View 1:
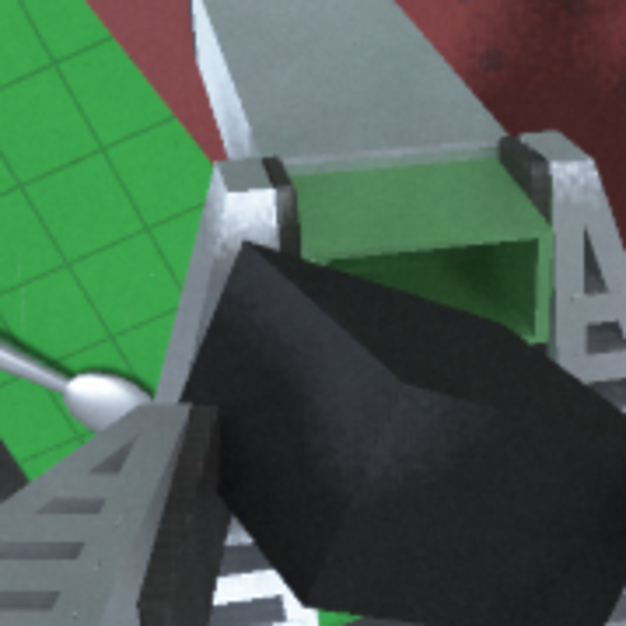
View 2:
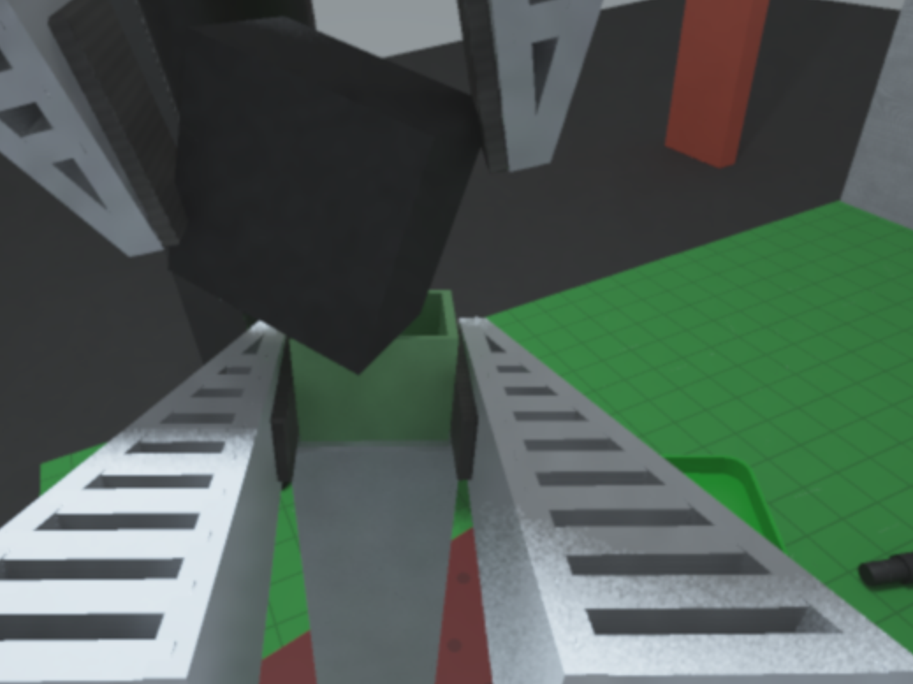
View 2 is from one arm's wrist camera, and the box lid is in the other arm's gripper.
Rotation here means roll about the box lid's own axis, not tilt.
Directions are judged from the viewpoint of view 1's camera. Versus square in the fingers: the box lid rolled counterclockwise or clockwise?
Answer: clockwise
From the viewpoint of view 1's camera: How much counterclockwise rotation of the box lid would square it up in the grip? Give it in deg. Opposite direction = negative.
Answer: 28
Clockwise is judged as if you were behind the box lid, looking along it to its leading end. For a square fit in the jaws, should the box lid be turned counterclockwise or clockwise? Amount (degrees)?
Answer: 28° counterclockwise
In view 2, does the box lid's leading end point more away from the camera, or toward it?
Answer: away
